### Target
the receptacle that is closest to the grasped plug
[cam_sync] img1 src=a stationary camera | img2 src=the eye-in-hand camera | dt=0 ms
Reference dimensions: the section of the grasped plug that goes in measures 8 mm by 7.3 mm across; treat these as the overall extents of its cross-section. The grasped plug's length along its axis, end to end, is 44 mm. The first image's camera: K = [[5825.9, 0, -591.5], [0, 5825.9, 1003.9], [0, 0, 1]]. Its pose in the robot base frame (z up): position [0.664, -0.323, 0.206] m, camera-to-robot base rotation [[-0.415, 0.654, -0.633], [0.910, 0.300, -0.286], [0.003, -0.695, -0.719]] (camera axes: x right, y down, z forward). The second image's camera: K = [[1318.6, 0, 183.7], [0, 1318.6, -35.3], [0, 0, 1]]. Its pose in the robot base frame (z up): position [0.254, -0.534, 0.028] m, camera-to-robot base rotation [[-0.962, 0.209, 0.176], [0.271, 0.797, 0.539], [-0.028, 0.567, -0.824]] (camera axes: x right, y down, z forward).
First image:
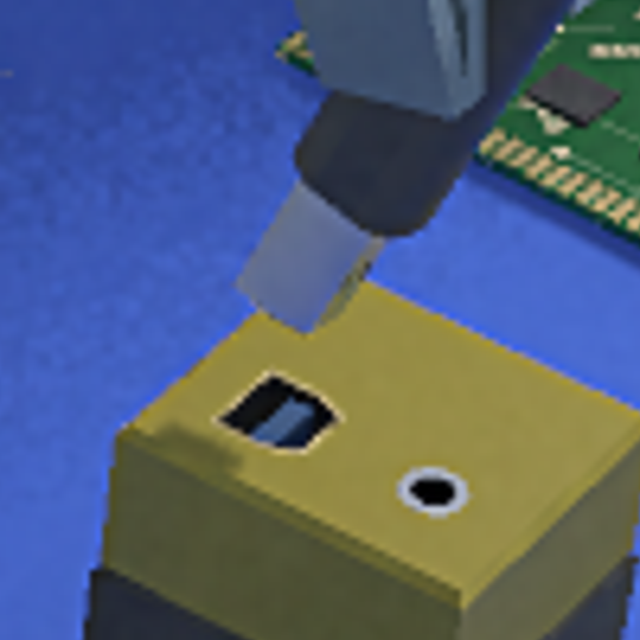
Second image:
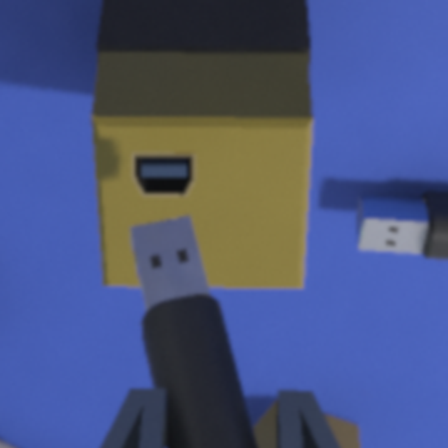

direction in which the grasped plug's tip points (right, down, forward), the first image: [-0.37, 0.66, 0.66]
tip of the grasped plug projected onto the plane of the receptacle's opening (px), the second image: [163, 170]
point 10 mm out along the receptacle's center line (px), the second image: [161, 226]
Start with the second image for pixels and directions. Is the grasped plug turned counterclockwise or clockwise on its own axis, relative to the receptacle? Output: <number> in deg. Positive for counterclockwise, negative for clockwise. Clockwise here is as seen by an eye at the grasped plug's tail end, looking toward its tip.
0
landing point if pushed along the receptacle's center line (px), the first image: [273, 412]
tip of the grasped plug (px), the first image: [289, 299]
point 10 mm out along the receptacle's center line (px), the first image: [295, 322]
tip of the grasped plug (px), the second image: [159, 233]
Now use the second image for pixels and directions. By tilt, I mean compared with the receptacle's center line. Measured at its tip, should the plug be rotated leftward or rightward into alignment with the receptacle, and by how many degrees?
Rightward, 15°
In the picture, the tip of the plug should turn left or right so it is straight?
right
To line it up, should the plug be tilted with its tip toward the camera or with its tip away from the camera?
Tilt it 15° with its tip away from the camera.
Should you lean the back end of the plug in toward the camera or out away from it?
toward
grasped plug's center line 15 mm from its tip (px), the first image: [377, 161]
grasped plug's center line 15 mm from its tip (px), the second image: [185, 338]
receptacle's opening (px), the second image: [164, 175]
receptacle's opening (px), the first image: [281, 416]
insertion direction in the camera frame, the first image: [0.00, 0.69, 0.72]
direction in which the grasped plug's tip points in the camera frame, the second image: [-0.22, -0.75, 0.62]
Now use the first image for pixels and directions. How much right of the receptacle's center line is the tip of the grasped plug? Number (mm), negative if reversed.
-0.8
